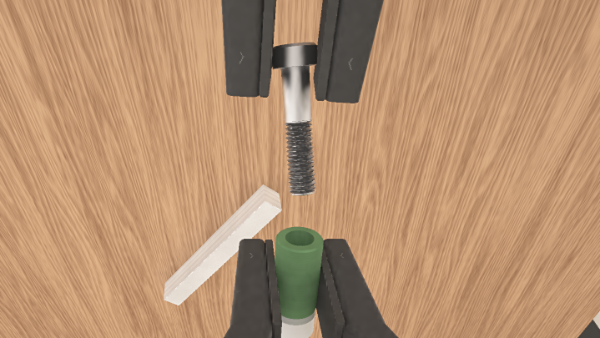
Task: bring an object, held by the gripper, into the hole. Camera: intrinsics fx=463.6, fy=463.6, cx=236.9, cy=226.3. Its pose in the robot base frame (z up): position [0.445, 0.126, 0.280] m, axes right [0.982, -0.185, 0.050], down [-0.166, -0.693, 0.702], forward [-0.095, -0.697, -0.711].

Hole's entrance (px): x=299, y=237
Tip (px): x=302, y=192
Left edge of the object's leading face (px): x=289, y=193
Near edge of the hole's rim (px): x=299, y=245
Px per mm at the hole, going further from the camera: 2.4
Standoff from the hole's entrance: 9.8 mm
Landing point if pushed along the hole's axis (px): x=299, y=230
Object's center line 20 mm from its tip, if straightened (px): x=309, y=102

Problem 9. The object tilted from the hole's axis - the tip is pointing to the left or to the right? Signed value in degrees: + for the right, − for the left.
8

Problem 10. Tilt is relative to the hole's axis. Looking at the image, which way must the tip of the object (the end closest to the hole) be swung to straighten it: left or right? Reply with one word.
left

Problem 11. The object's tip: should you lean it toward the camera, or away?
away

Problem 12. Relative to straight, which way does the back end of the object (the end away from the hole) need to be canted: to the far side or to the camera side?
Camera side

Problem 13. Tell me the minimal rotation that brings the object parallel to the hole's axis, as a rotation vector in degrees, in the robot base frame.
[14, -4, -5]

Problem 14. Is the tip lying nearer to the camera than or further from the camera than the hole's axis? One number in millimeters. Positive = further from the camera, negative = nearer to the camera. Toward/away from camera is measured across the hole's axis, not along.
3.2

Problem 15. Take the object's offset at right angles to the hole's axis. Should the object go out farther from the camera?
No

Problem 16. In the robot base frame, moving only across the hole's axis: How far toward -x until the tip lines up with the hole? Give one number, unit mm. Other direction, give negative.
0.3

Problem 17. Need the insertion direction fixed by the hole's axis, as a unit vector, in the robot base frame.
[-0.19, -0.95, 0.23]
